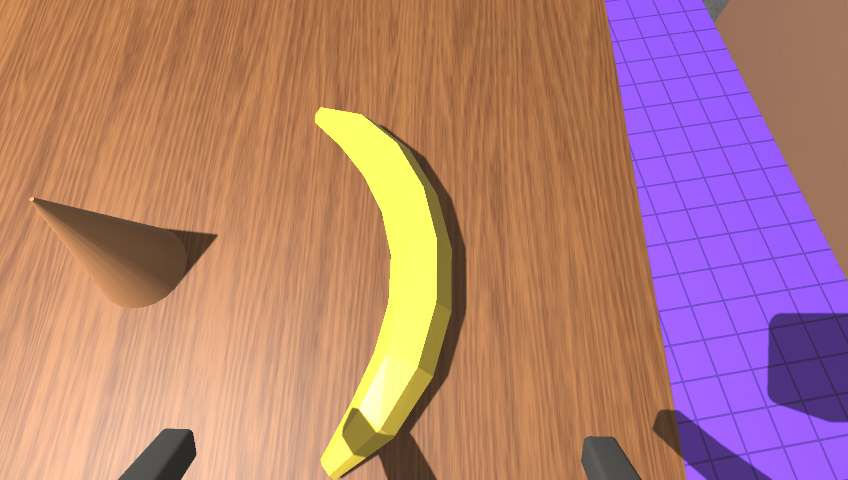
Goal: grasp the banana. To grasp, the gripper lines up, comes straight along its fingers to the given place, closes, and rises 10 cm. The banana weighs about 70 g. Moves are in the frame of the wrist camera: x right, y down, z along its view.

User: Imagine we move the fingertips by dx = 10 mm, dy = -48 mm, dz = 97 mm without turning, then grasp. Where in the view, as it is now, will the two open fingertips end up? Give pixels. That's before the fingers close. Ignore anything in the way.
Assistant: [315, 252] and [535, 255]

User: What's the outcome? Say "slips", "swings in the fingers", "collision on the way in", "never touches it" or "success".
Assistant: success

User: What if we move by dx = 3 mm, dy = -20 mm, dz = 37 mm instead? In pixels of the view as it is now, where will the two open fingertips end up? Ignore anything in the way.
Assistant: [255, 338] and [556, 343]
